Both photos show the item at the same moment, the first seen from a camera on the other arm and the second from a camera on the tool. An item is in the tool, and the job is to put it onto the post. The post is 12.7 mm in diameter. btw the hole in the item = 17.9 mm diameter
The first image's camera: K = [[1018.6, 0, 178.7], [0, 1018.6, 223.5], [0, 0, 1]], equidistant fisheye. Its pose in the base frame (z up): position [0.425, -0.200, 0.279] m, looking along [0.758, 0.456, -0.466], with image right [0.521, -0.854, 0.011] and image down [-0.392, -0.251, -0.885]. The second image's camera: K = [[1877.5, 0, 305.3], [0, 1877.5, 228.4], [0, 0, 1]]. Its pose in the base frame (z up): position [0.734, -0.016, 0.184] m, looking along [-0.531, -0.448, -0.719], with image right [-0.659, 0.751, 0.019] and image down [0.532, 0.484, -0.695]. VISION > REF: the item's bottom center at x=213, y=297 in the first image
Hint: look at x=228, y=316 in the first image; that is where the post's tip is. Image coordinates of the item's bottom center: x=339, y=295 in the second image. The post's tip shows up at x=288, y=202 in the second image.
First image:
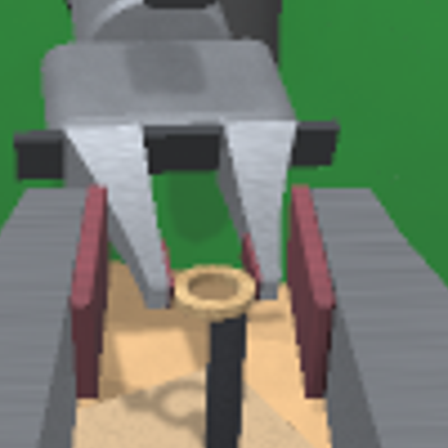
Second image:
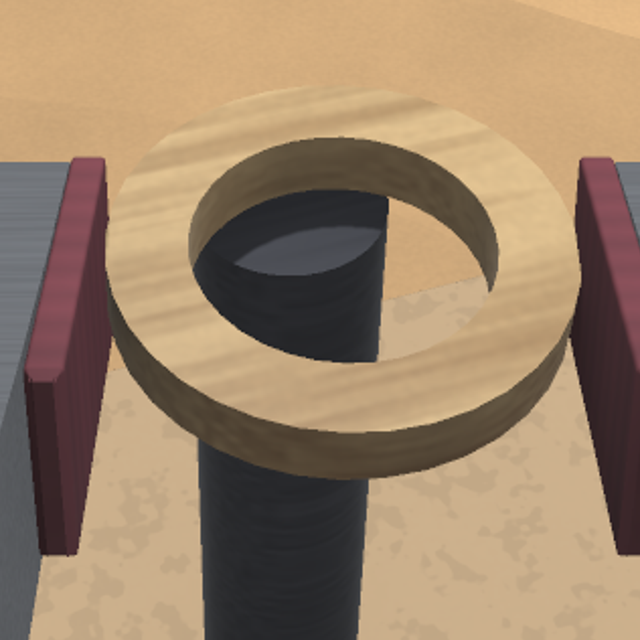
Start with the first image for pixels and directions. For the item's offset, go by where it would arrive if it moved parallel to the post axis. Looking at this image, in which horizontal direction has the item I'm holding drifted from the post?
To the left.

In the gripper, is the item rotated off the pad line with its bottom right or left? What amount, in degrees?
Unclear from this view: somewhere between 48° left and 31° right. I'd look again from closer, or from another side.

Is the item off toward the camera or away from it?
away

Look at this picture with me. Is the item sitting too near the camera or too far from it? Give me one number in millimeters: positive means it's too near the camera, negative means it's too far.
-8 mm
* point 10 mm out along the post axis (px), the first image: x=229, y=289
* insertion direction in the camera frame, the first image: [-0.01, 0.88, 0.47]
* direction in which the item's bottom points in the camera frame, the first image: [0.01, 0.88, 0.47]
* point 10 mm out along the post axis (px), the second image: x=290, y=83
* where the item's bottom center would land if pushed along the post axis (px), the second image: x=338, y=312
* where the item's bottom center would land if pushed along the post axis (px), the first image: x=213, y=301
